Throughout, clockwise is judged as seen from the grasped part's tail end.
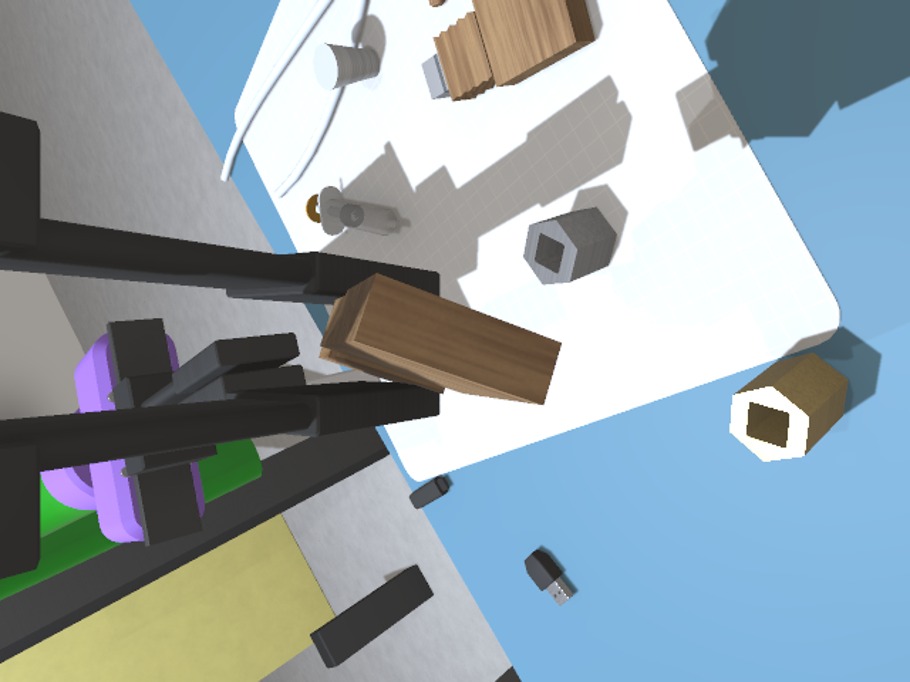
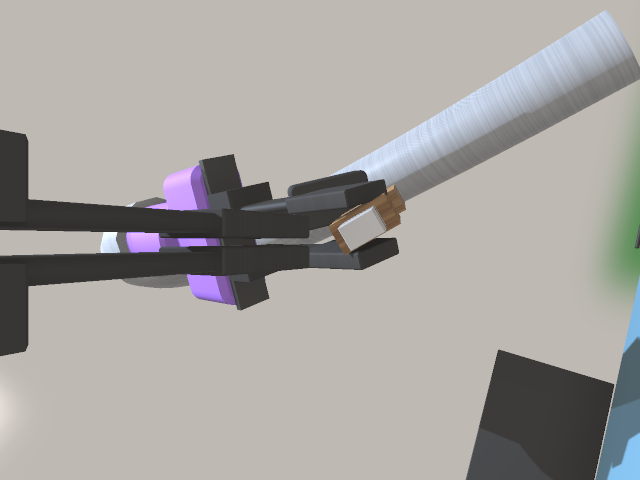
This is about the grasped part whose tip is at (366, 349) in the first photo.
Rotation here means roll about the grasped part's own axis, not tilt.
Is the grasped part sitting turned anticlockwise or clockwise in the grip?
Clockwise
